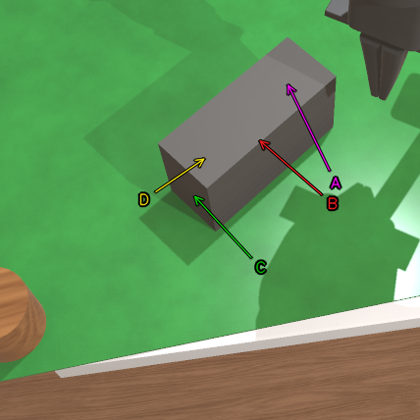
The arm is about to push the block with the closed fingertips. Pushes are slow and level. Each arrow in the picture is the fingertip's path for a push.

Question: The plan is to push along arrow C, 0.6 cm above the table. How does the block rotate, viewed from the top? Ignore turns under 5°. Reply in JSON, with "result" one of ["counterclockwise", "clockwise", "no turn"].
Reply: {"result": "clockwise"}
